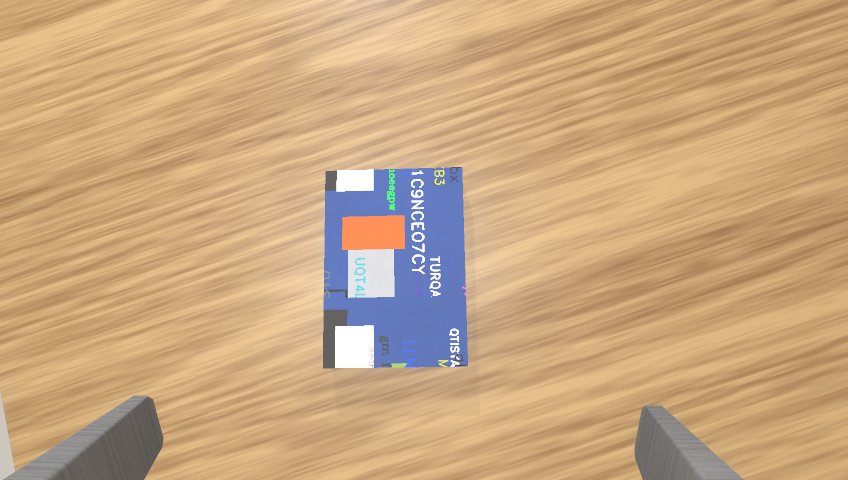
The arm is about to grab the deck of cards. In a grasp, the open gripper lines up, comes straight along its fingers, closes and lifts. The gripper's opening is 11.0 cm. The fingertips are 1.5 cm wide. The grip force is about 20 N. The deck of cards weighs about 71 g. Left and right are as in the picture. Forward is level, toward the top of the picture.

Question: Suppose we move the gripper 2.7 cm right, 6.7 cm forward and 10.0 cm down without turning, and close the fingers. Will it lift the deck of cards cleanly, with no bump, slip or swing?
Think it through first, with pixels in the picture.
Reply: Open fingertips: (356, 218) and (602, 218)
Their height above the table: 0.9 cm
Way in: a finger hits the deck of cards at (351, 240).
Answer: No

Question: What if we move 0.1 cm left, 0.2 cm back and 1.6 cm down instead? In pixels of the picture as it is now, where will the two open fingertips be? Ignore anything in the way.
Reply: (190, 413) and (611, 421)

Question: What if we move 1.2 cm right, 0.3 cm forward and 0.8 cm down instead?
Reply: (226, 400) and (676, 408)

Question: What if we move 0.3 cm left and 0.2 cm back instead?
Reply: (145, 425) and (624, 436)
